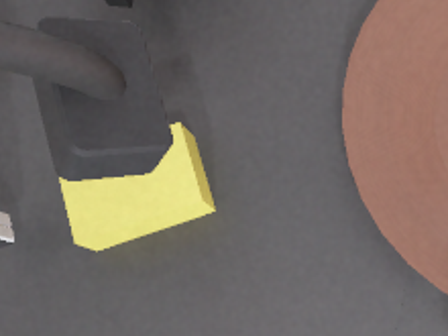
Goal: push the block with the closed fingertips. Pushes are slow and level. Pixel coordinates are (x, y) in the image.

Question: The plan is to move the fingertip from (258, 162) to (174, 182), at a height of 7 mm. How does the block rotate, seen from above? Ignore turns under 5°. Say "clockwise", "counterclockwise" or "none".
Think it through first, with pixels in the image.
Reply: In the image, it goes mostly left.
The center of mass is at (138, 187).
The push's line passes through the center of mass.
Pushing left, through the center of mass, slides it with almost no turn.
Answer: none
